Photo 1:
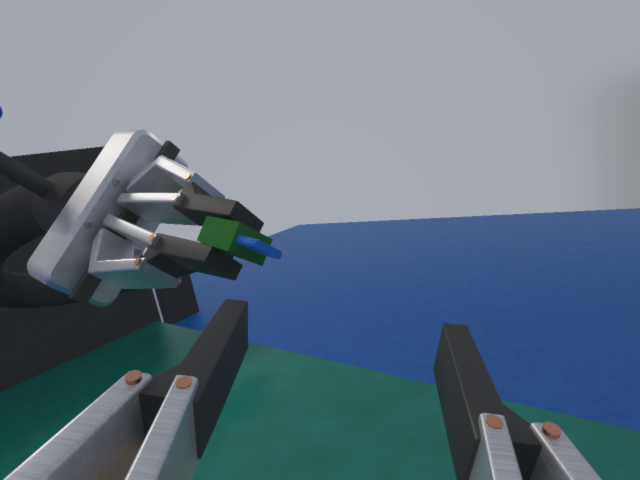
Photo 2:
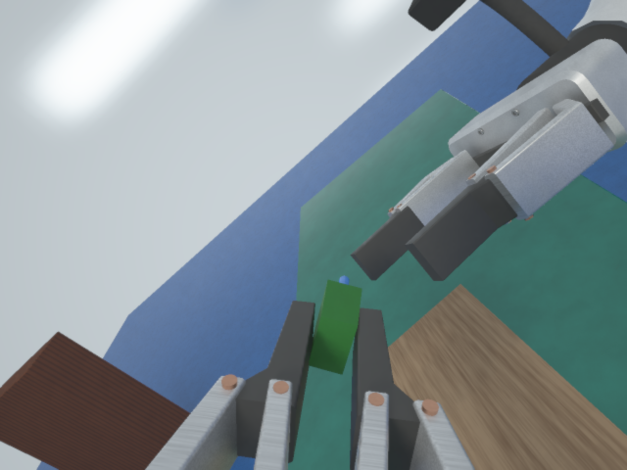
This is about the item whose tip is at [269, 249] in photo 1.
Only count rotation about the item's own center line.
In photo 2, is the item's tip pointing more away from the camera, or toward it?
Away
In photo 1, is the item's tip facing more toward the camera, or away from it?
Toward
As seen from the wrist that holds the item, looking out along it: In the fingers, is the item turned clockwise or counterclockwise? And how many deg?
9 degrees clockwise
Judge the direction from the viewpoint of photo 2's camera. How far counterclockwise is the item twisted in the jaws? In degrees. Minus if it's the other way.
-9
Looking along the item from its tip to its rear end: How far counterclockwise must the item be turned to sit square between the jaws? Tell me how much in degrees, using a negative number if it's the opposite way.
-9
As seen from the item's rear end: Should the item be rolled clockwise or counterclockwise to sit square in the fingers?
Counterclockwise
